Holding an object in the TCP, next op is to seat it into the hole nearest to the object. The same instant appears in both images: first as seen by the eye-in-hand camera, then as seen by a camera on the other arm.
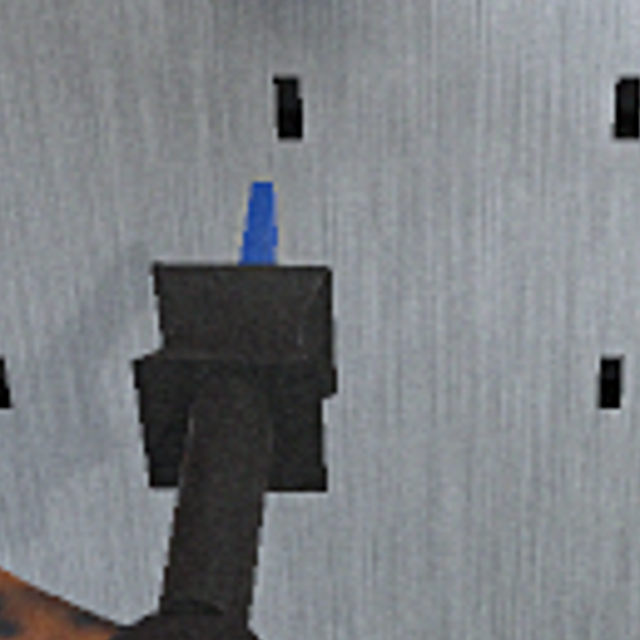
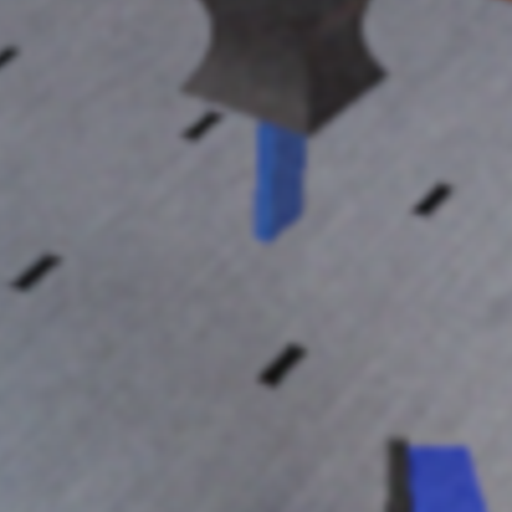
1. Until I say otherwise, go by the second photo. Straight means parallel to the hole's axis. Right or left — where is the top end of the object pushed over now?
It is pushed over to the right.
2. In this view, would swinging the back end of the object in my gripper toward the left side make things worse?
No
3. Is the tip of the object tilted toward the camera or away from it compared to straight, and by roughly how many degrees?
Toward the camera, 3.7°
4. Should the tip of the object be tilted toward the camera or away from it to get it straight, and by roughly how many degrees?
Away from the camera, 3.7°
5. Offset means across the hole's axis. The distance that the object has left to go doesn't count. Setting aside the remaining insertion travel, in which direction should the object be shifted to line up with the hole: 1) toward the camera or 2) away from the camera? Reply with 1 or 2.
2
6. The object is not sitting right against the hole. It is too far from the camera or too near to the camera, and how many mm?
Too near to the camera, by 1.4 mm.
